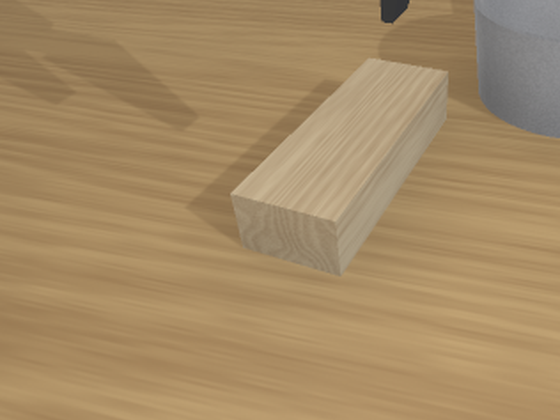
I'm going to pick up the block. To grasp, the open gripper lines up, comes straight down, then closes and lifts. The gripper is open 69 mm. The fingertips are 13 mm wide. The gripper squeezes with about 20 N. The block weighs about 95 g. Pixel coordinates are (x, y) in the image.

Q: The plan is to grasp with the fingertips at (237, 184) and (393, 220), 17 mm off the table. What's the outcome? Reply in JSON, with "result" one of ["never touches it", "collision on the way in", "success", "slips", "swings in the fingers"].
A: {"result": "success"}
